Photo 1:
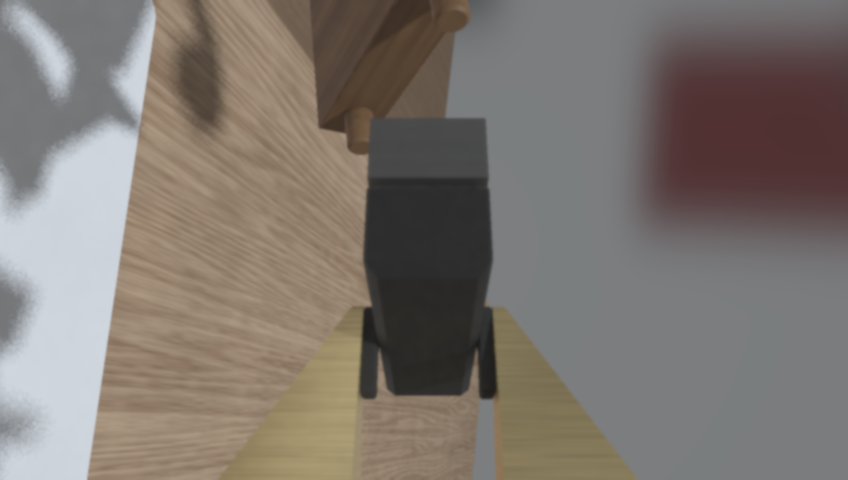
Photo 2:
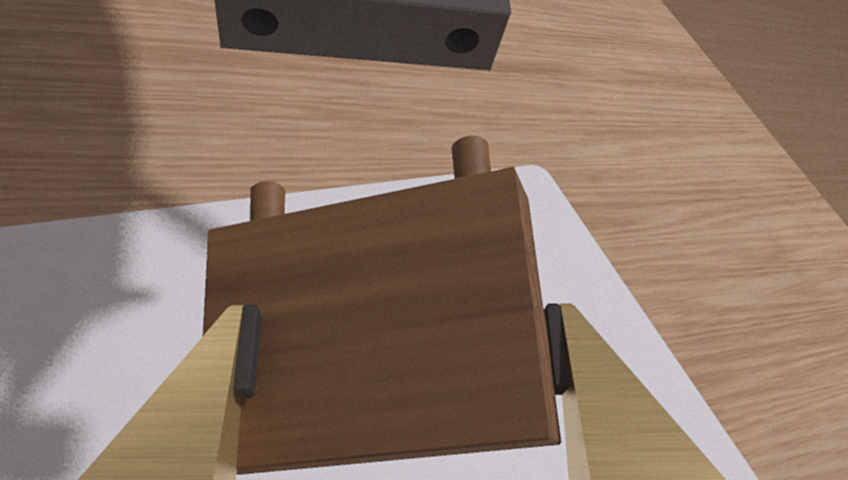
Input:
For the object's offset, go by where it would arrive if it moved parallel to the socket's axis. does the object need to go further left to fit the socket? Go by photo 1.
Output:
no

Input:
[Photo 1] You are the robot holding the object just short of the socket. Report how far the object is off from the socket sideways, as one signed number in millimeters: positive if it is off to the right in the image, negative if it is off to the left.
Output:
-5 mm

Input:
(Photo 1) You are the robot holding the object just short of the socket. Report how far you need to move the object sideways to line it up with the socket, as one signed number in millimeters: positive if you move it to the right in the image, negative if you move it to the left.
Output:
+5 mm

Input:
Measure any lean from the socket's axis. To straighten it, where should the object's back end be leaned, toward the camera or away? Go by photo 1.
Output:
It should be leaned away from the camera.

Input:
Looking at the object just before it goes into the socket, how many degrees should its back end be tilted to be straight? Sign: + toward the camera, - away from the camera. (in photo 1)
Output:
-2°

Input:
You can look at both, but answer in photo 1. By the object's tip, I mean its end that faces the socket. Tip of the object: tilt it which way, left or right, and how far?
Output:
7° to the left
